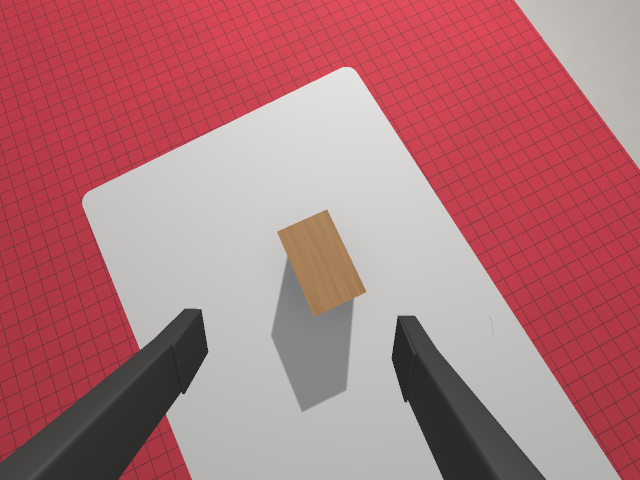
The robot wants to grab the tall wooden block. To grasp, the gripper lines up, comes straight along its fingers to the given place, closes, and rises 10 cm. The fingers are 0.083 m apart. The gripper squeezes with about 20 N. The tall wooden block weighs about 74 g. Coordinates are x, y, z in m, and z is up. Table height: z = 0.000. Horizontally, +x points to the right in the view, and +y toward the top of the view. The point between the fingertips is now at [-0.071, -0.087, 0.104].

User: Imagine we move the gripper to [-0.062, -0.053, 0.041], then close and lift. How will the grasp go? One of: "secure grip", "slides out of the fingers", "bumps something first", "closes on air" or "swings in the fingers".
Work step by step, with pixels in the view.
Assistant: Open fingertips: [262, 263] and [382, 267]
Their height above the table: 0.041 m
Way in: clear.
The fingers overlap it by 0.031 m from their tips.
Width at the pads: 0.050 m
Once gripped, the pads press on it head-on.
Weight: about 74 g
Center of mass: [321, 264]
The pads can hold that.
Answer: secure grip

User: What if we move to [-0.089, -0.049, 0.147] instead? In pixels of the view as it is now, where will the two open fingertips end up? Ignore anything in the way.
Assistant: [94, 224] and [367, 232]

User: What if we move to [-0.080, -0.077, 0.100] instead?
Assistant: [190, 305] and [371, 311]

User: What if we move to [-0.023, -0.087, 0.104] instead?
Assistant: [315, 331] and [507, 337]

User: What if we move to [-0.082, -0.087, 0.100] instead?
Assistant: [184, 329] and [368, 336]
